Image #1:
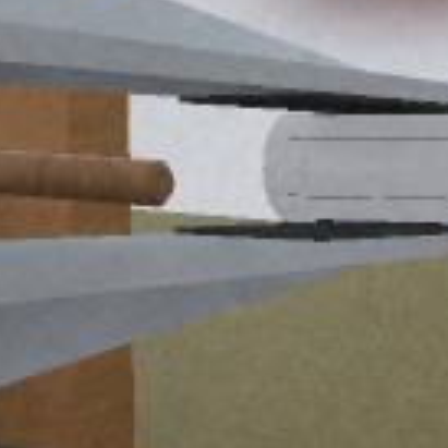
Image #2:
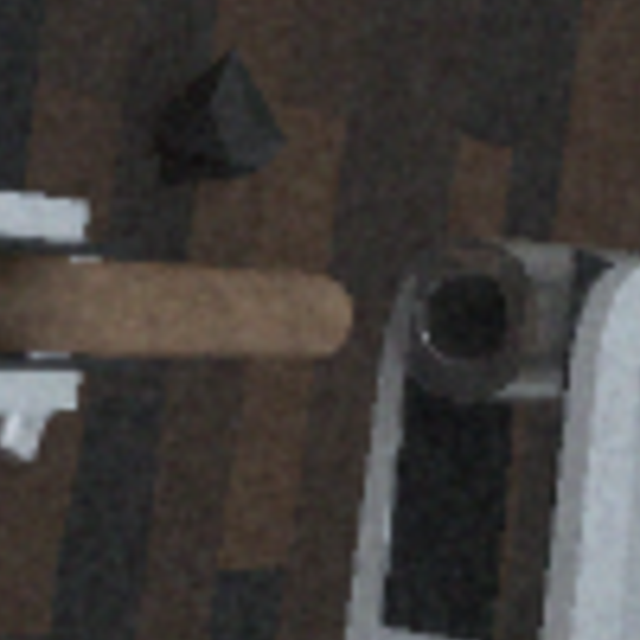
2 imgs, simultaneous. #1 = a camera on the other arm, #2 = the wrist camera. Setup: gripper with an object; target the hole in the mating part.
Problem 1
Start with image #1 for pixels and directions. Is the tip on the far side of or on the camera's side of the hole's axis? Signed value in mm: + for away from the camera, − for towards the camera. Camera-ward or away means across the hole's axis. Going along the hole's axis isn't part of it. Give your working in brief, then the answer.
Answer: Image #1: tip at (163, 184), hole at (290, 166)
Image #2: tip at (319, 315), hole at (463, 318)
Let g be the gap along the axis, d the offset away from image #1's camera, and s the offset downward in image #1
s ≈ 2.4 mm
In image #1 it looks 16.6 mm out along the axis: 0.86 g - 0.5 d = 16.6
In image #2 it looks 0.1 mm across the axis (down is positive): -1.0 d + 0.01 s = 0.1
Solving: g = 19.3 mm, d = -0.1 mm
Answer: -0.1
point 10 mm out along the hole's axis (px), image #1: (223, 166)
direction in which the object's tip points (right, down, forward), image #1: [0.90, 0.05, -0.44]
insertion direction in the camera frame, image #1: [0.90, 0.01, -0.44]
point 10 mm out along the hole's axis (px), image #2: (405, 317)
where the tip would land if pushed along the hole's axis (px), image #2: (436, 319)
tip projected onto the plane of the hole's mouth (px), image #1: (289, 186)
